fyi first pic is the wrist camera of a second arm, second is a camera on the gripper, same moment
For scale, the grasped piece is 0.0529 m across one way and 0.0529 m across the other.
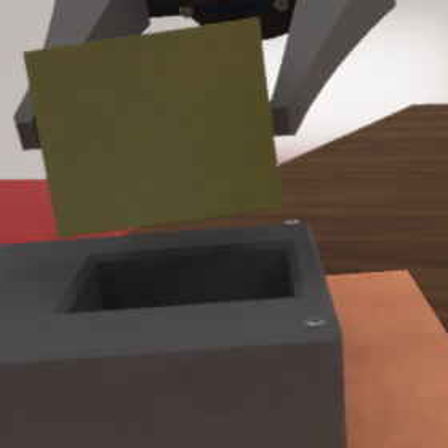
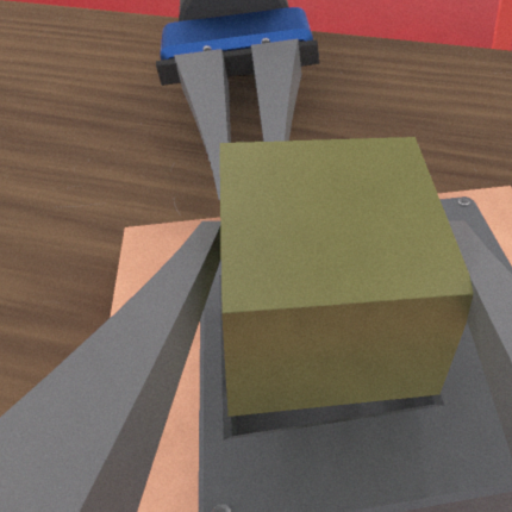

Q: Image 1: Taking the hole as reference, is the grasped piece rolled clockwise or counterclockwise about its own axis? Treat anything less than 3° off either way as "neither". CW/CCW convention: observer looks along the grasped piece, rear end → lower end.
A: neither

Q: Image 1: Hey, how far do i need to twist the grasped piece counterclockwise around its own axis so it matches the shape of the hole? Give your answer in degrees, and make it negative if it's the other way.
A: 1

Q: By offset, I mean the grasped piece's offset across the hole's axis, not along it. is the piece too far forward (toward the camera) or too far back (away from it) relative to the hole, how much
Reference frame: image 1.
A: too far back, 6 mm

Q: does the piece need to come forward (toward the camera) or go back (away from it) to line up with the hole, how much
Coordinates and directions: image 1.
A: forward, 6 mm

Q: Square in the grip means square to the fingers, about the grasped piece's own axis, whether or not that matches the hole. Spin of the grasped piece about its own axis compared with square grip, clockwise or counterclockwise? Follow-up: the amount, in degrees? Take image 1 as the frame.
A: Counterclockwise, 9°

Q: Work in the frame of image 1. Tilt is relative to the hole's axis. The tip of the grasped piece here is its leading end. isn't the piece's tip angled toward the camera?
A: yes

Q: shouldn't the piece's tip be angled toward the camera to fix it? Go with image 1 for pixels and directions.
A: no

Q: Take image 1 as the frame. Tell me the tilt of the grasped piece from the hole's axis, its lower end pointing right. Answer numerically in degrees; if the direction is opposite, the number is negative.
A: 3

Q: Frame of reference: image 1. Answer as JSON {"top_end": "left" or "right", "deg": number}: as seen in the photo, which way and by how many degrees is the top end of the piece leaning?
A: {"top_end": "left", "deg": 3}

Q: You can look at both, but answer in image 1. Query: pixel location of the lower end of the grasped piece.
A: x=180, y=213

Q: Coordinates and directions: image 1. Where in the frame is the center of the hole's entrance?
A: x=185, y=272

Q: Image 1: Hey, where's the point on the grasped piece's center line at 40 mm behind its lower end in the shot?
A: x=155, y=51

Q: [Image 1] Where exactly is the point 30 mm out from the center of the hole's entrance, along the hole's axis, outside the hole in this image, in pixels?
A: x=173, y=154

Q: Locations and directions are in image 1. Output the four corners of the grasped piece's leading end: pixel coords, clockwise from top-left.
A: x=58, y=238, x=98, y=217, x=281, y=192, x=283, y=208

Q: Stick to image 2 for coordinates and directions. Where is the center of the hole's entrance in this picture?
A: x=319, y=333

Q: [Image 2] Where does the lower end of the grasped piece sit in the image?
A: x=322, y=315

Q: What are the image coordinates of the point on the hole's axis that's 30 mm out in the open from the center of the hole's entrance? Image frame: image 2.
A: x=318, y=260

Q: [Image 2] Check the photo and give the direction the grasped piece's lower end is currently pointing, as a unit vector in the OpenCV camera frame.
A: [-0.08, 0.76, 0.64]

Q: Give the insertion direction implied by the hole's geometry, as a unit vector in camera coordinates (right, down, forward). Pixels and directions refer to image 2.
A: [0.00, 0.82, 0.57]

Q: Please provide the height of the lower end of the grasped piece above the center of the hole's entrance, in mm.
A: 14 mm

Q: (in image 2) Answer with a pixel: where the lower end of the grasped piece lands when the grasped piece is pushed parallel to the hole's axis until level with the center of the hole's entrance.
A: x=323, y=348

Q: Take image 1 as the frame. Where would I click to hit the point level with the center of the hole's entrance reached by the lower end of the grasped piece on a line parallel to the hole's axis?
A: x=186, y=267

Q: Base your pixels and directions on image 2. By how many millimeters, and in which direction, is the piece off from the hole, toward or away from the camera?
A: 6 mm toward the camera

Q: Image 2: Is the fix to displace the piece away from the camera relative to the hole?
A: Yes

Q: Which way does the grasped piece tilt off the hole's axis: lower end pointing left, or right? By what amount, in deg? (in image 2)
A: Left, 4°

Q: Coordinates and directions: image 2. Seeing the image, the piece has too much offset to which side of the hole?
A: The right
